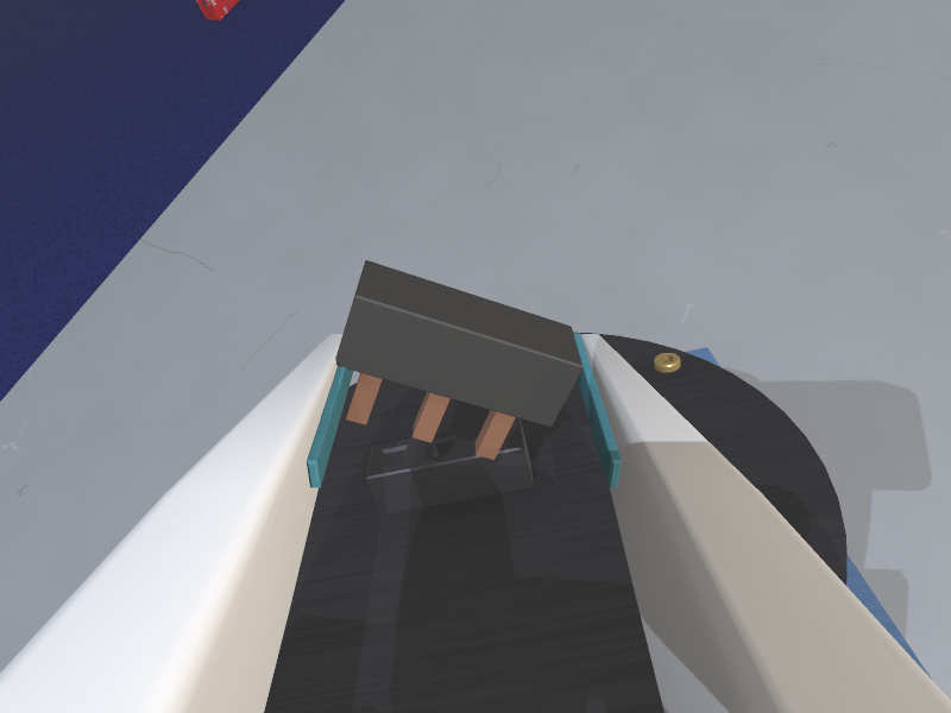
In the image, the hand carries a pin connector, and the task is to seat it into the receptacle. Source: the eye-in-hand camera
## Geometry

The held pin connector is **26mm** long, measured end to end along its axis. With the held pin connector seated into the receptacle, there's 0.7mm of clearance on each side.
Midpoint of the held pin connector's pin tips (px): (422, 433)
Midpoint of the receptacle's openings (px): (444, 446)
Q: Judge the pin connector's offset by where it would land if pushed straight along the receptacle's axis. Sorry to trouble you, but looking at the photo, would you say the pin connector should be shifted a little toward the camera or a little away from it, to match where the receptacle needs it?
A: away
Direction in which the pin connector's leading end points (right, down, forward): [-0.35, 0.80, 0.50]
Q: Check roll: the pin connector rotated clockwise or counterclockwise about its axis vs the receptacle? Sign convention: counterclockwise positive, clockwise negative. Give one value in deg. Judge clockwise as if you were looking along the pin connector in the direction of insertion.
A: -1.0
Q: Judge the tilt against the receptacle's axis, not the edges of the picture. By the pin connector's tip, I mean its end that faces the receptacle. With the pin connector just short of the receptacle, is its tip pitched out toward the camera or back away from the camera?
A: Back away from the camera
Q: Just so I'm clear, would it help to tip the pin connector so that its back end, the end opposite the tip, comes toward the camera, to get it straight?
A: No
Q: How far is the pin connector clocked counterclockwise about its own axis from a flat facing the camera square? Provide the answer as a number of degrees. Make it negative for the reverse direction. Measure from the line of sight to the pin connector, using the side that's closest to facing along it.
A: 11.2
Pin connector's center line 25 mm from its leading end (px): (469, 319)
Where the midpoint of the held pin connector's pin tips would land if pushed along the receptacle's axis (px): (449, 516)
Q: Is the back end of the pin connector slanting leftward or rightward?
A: It slants rightward.
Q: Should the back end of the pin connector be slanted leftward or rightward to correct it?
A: It should be slanted leftward.
